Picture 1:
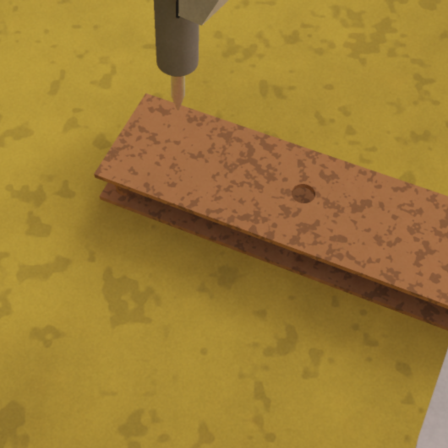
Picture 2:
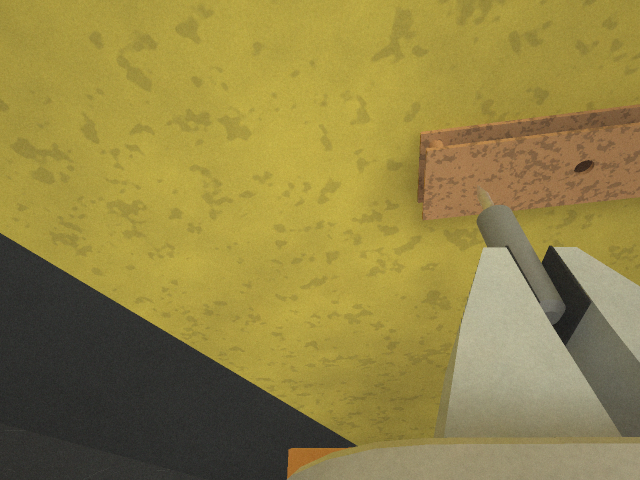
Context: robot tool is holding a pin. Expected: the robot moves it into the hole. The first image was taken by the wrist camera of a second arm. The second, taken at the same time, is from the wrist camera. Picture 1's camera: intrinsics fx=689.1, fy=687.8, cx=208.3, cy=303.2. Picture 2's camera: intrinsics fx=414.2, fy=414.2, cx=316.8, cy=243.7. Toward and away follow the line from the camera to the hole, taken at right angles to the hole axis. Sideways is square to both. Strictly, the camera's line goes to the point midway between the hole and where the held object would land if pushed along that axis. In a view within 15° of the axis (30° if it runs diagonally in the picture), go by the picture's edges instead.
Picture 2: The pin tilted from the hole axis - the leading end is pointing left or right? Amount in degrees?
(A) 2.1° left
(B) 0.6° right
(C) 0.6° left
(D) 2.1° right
A

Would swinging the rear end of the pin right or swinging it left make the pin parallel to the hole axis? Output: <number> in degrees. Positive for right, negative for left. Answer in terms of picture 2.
-2.1

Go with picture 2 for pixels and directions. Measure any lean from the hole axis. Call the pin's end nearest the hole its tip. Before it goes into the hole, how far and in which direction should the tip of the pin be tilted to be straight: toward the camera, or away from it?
1.7° toward the camera

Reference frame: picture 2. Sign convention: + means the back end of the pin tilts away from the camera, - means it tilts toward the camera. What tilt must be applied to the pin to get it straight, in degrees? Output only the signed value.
+1.7
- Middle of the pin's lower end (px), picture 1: (178, 110)
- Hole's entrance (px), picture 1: (303, 193)
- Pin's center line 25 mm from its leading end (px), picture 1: (177, 35)
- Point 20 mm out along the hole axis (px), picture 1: (313, 145)
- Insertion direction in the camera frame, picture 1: [0.00, 0.45, 0.89]
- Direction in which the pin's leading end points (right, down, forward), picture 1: [-0.03, 0.48, 0.88]
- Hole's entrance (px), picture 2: (584, 167)
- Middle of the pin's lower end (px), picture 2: (477, 185)
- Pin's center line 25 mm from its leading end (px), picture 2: (503, 235)
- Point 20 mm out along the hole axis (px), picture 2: (612, 205)
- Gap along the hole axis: 9.5 mm
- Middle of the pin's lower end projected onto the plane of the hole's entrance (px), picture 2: (470, 168)
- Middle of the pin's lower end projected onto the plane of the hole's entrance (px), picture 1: (179, 133)

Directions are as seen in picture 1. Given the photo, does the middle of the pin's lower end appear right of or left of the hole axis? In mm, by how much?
Left, 35.7 mm

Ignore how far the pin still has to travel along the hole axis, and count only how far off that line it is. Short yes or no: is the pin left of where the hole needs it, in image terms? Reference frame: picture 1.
Yes
